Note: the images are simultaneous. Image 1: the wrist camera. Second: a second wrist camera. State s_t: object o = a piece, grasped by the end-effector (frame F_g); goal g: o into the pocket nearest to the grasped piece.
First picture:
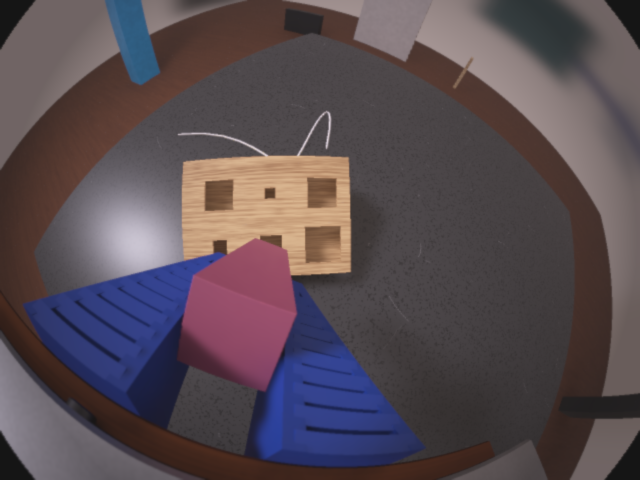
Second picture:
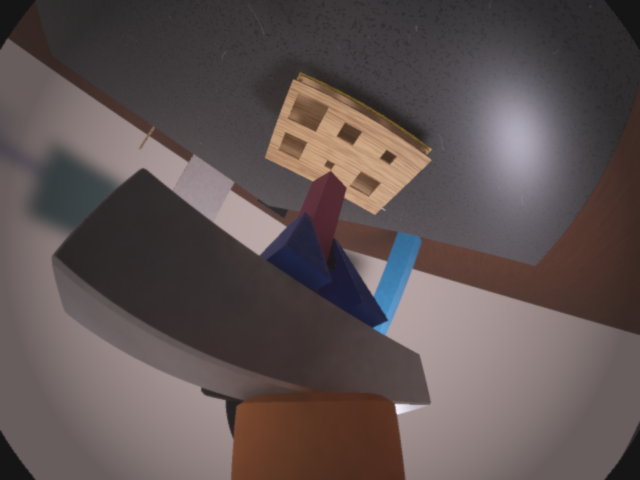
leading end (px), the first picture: (265, 259)
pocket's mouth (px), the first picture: (271, 246)
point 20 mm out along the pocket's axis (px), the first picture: (269, 248)
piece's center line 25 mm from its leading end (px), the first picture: (260, 269)
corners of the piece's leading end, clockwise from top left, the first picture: (255, 237), (287, 249), (275, 280), (244, 269)
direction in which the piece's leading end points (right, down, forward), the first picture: [-0.16, -0.08, 0.98]
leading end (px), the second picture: (329, 184)
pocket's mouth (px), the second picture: (349, 134)
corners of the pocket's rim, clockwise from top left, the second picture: (345, 122), (362, 132), (352, 145), (336, 136)
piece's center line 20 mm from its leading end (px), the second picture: (323, 203)
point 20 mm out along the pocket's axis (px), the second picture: (345, 144)
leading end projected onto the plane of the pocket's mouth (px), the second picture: (348, 134)
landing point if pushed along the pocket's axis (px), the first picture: (271, 245)
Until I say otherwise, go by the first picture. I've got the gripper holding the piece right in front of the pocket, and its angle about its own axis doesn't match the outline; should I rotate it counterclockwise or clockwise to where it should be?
Rotate it 22.6° counterclockwise.
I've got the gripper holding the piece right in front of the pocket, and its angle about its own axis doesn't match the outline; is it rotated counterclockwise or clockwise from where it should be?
It's rotated 22.6° clockwise from where it should be.
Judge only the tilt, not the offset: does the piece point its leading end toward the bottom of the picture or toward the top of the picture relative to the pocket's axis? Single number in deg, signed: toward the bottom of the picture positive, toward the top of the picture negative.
-0.5
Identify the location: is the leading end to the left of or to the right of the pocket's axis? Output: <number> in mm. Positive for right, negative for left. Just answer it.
1
